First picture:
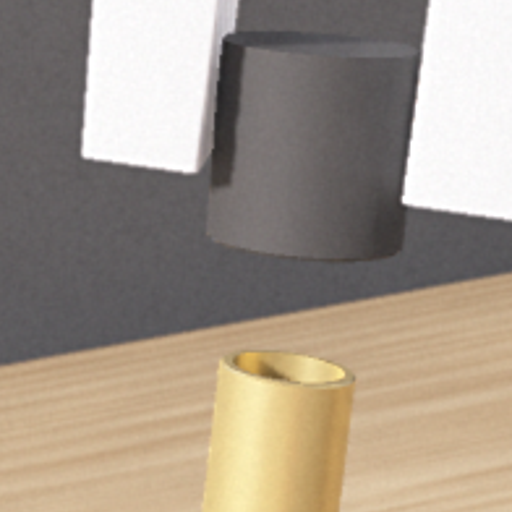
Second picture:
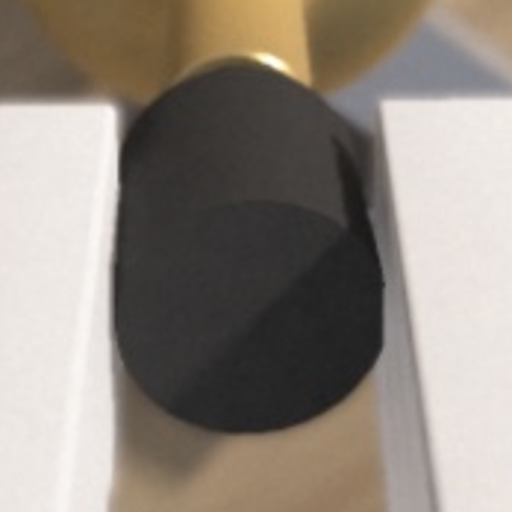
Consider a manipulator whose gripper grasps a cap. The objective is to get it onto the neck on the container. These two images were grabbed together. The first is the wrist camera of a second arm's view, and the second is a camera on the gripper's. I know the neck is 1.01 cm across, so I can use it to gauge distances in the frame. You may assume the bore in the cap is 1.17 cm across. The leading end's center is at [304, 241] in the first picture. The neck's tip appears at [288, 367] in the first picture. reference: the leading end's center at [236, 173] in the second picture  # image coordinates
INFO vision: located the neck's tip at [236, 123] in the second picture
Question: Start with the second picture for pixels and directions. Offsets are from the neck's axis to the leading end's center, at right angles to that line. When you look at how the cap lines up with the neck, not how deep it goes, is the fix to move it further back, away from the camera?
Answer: Yes

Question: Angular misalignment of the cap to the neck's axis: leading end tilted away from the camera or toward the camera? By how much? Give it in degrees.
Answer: 0°

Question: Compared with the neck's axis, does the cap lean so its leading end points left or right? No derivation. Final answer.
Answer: Left

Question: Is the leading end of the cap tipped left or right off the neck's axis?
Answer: Left
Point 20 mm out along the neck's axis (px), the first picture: [320, 99]
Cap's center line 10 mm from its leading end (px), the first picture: [315, 104]
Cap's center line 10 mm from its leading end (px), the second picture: [247, 271]
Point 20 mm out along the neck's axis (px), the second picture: [242, 311]
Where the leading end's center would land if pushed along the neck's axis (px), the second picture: [233, 90]
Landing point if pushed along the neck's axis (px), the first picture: [288, 374]
